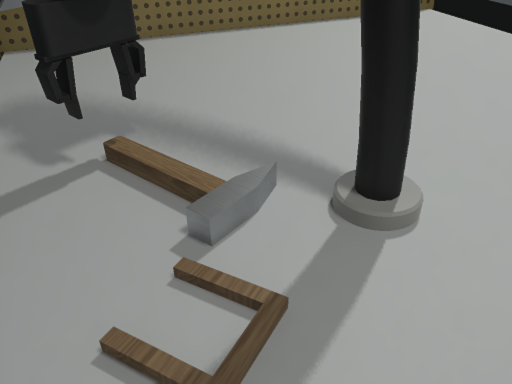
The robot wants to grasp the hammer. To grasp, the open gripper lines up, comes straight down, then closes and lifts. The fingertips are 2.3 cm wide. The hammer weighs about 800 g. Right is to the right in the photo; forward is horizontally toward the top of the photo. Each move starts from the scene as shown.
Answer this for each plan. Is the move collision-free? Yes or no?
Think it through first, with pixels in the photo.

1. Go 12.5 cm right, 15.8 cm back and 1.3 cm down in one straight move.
Path of the gripper's tip: (103, 106) to (193, 185)
Height above the table: 6.7 cm to 5.3 cm
Nothing is in the way.
Answer: Yes

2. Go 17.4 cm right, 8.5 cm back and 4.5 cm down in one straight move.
Path of the gripper's tip: (103, 106) to (249, 173)
Height above the table: 6.7 cm to 2.2 cm
After 19.1 cm, a finger hits the hammer at (227, 181).
Answer: No

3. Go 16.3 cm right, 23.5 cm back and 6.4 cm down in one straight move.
Path of the gripper's tip: (103, 106) to (233, 285)
Height above the table: 6.7 cm to 0.3 cm
After 19.0 cm, a finger hits the hammer at (216, 188).
Answer: No
